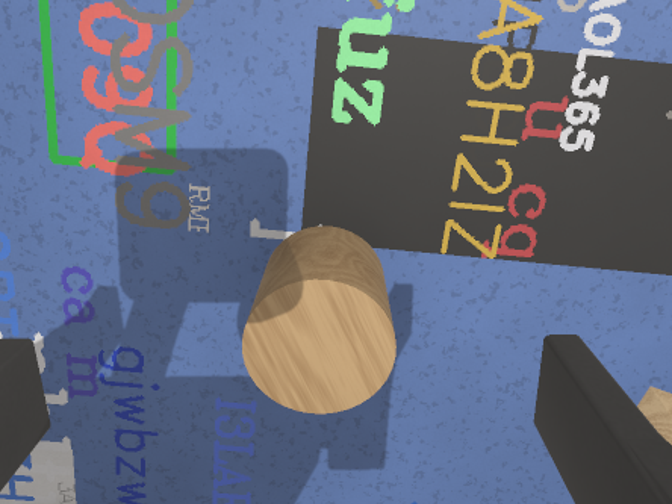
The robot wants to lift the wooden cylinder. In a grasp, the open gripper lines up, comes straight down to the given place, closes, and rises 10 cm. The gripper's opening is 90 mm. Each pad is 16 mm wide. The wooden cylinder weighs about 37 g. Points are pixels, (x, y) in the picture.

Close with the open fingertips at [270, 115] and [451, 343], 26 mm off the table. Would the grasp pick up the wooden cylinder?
No.
